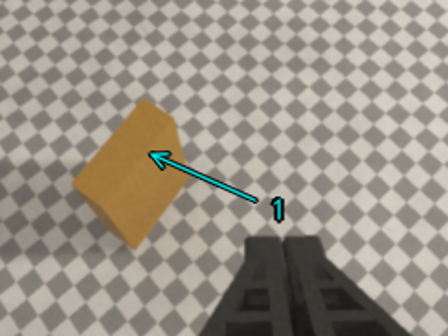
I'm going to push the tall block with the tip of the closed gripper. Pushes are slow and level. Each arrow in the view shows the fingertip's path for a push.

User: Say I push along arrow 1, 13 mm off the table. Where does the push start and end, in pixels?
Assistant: From (255, 200) to (152, 154)

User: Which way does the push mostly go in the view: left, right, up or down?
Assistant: left

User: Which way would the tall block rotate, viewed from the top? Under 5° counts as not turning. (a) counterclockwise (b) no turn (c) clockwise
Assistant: a
